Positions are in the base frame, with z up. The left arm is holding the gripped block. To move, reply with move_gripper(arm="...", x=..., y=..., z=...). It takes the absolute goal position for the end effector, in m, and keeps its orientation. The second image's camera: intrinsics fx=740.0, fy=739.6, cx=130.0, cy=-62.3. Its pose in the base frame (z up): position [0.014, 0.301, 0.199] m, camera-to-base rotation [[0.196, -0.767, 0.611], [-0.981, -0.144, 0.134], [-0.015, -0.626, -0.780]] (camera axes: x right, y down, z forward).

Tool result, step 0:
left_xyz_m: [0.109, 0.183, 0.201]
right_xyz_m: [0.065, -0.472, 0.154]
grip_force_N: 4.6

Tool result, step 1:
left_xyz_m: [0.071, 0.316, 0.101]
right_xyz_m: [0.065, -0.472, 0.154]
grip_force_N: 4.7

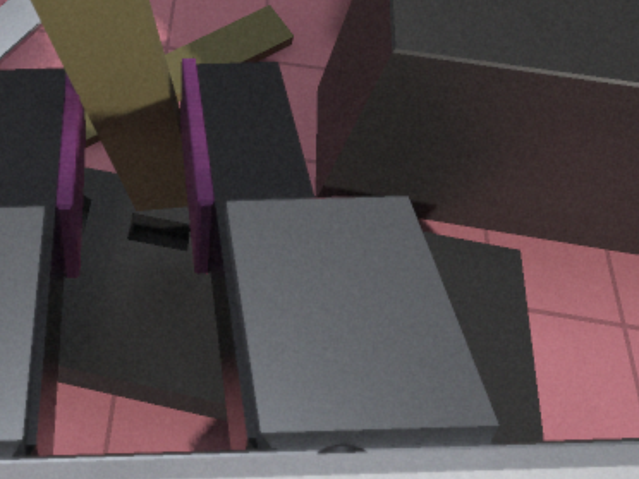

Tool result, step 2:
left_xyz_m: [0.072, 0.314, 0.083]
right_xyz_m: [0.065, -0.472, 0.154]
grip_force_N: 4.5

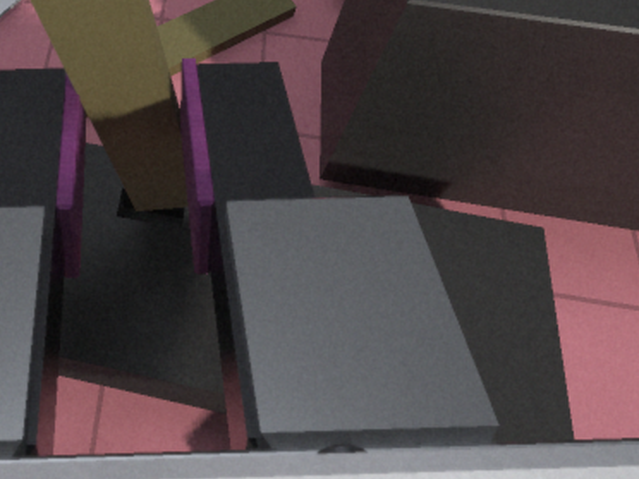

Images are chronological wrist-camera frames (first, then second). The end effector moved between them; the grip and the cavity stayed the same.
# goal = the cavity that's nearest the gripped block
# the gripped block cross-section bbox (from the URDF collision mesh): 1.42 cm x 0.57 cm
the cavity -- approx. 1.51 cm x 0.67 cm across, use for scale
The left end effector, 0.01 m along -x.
move_gripper(arm="left", x=0.062, y=0.314, z=0.083)
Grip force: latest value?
4.5 N
